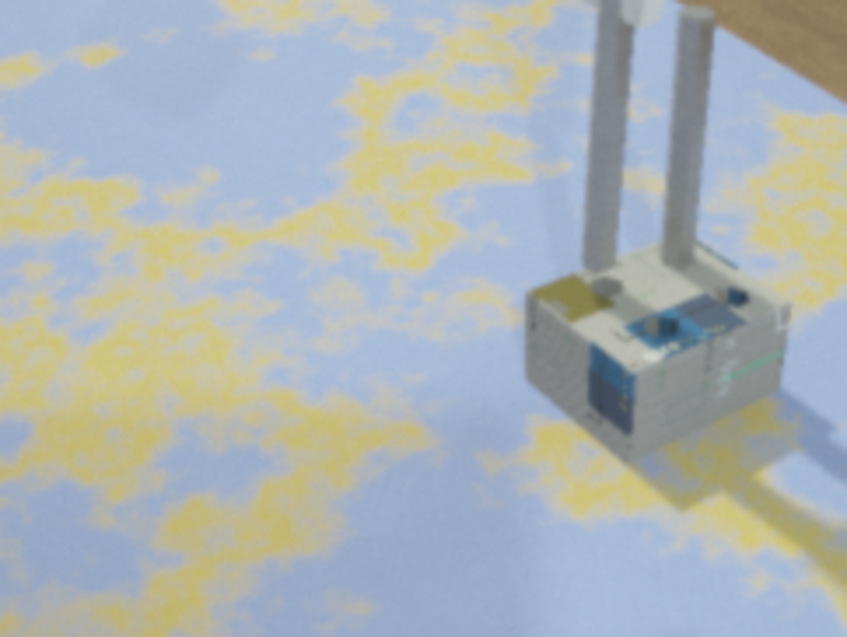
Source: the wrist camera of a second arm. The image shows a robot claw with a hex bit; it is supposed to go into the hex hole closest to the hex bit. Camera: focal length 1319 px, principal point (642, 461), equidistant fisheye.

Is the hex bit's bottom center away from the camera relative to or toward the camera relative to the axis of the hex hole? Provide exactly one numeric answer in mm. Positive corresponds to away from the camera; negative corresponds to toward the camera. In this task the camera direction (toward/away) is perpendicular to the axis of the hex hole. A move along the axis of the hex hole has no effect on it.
-1.3
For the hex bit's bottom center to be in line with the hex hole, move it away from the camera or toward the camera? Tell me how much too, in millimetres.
away, 1.3 mm
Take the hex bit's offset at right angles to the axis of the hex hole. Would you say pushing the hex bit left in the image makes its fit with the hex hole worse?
Yes
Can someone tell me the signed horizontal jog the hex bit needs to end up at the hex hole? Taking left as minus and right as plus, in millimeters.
+2.4 mm
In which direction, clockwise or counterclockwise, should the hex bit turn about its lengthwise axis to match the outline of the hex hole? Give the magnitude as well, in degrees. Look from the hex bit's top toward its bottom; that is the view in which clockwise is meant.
Hard to tell from this view: probably between 19.0° clockwise and 22.0° counterclockwise. I'd look again from closer, or from another side.
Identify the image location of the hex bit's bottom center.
(597, 264)
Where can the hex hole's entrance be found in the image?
(606, 286)
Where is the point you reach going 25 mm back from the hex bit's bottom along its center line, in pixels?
(604, 173)
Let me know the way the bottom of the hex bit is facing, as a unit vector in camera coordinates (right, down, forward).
[-0.08, 0.79, 0.61]
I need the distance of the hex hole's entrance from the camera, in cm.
33.1 cm
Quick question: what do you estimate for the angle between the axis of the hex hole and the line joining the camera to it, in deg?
57.1°
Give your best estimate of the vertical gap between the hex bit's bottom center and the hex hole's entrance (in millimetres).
7.0 mm
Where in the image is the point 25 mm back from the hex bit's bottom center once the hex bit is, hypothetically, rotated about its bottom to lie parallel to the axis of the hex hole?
(601, 175)
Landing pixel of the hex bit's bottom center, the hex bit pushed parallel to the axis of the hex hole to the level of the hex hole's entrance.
(596, 288)
